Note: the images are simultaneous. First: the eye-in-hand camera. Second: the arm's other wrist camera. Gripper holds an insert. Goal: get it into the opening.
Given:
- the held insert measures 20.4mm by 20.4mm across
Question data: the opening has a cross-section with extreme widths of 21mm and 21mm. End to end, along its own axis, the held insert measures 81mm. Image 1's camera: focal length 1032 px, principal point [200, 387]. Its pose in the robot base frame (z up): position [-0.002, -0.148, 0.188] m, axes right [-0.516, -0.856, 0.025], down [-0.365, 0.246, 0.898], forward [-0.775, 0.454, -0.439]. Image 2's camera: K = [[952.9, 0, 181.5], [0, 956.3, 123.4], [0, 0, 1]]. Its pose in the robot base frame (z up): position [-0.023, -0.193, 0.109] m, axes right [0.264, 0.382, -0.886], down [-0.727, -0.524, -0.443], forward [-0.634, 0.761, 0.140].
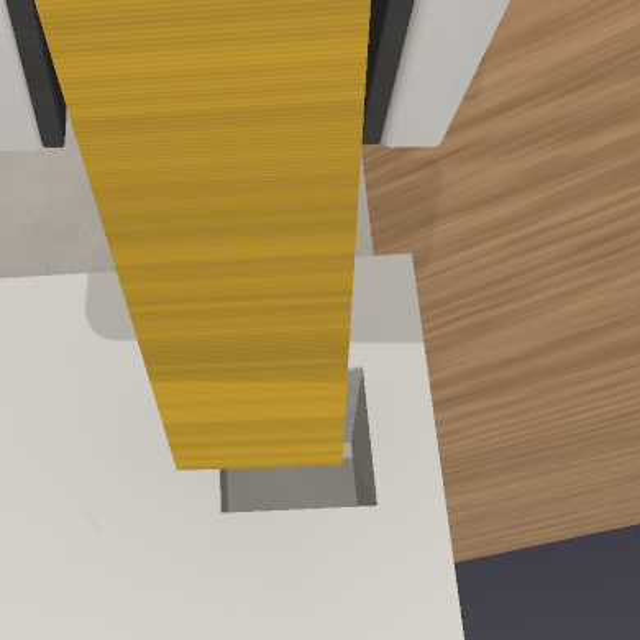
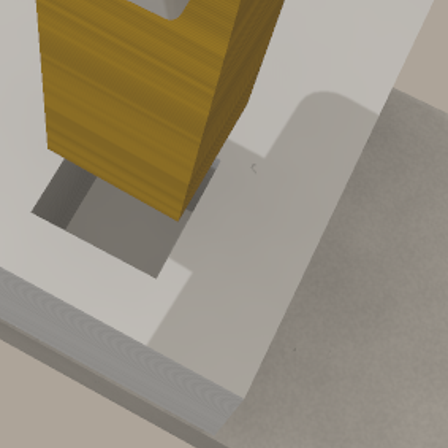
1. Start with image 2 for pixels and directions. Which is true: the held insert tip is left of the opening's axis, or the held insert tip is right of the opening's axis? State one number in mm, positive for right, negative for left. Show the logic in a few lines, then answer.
Tip at [149, 129], opening at [127, 185]
Gap along the axis ≈ 12.0 mm
Pushed straight in, it lands at [146, 161]
Its miss has a component of 17.7 px right
Scale that way ≈ 6.63 px/mm
Offset = 17.7 / 6.63 = 2.7 mm
So: +2.7

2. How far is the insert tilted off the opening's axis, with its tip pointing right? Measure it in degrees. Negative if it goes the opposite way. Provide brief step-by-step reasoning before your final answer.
Tip at [149, 129]
20 mm back along its center line: [159, 61]
If it were straight, that would be at [154, 62]
The difference has a component of 5.6 px right
At about 8.24 px/mm, that's 5.6 / 8.24 = 0.7 mm
Its tail end leans asin(0.7 / 20) = 2° that way, so its tip points left
So: -2

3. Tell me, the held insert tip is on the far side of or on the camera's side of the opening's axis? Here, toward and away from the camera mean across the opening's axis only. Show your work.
Image 2: tip at [149, 129], opening at [127, 185]
Image 1: tip at [257, 398], opening at [293, 437]
Let g be the gap along the axis, d the offset away from image 2's camera, and s the offset to the right in image 2
s ≈ 2.7 mm
In image 2 it looks 7.9 mm out along the axis: 0.35 g + 0.94 d - 0.02 s = 7.9
In image 1 it looks 5.0 mm out along the axis: 0.39 g - 0.47 d + 0.79 s = 5.0
Solving: g = 12.1 mm, d = 4.0 mm
So: Far side

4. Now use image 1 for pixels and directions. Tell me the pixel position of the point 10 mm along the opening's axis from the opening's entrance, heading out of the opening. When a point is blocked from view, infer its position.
[294, 407]

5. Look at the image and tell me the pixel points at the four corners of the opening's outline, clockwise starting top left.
[216, 374], [362, 366], [377, 505], [221, 513]

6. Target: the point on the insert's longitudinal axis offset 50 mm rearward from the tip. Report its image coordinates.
[229, 138]

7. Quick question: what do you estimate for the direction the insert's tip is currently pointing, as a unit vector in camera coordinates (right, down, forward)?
[0.10, 0.46, 0.88]

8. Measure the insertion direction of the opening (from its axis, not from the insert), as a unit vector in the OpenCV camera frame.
[0.07, 0.44, 0.90]

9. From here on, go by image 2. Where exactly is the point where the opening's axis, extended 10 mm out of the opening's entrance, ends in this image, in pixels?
[128, 160]

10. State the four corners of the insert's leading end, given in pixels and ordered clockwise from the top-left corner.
[126, 51], [234, 110], [173, 213], [59, 149]

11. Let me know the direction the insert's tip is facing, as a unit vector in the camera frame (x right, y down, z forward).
[-0.10, 0.42, 0.90]

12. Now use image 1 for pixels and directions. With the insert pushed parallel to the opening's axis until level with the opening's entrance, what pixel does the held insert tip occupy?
[259, 435]

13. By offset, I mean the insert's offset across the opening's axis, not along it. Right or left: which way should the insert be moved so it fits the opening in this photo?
right

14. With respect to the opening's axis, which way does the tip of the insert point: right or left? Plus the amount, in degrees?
Right, 1°
